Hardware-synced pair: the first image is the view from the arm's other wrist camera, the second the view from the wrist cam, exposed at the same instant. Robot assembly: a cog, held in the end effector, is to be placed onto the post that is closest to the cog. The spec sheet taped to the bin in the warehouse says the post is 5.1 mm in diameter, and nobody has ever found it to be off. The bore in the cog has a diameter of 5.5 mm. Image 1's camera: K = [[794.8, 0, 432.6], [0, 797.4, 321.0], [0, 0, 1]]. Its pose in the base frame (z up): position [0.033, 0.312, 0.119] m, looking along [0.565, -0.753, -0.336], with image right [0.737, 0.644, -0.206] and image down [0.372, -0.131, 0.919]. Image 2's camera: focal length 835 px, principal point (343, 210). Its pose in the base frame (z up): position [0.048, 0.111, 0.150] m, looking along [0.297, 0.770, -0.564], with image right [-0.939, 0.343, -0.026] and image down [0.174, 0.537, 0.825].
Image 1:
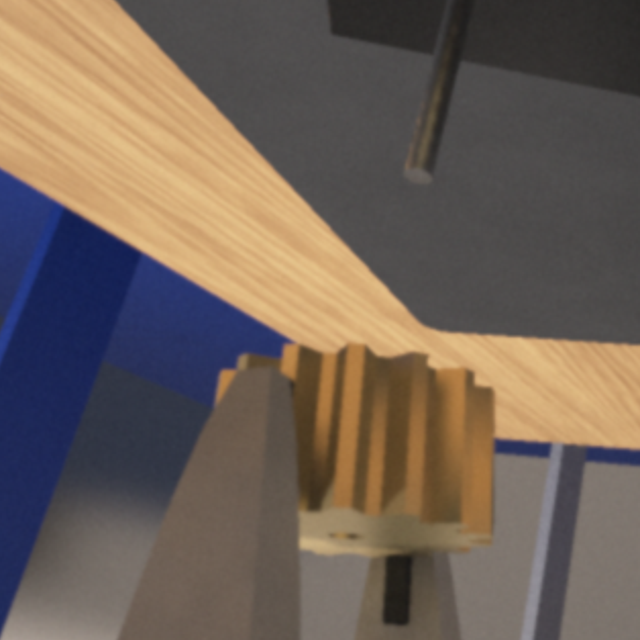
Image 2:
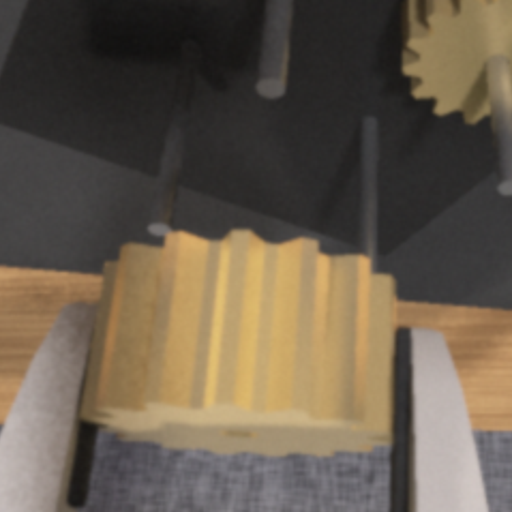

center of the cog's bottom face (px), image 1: (359, 395)
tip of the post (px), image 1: (417, 176)
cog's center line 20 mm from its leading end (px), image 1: (348, 524)
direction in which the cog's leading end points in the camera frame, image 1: [0.04, -0.91, 0.41]
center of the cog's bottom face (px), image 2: (252, 285)
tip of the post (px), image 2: (270, 88)
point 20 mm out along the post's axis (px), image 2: (261, 179)
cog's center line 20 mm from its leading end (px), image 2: (240, 421)
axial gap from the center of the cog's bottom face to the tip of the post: 40.3 mm
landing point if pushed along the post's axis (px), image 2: (272, 86)
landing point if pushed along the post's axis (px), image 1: (413, 175)
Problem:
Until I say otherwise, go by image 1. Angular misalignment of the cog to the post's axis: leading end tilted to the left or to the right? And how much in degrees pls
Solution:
left, 9°
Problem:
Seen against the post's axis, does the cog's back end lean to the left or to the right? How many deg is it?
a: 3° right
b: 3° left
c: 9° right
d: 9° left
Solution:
c
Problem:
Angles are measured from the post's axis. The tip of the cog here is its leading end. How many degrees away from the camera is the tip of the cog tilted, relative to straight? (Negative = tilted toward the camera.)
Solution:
5°
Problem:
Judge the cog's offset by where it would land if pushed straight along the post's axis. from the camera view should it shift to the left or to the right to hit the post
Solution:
to the right
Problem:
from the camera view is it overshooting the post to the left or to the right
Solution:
to the left
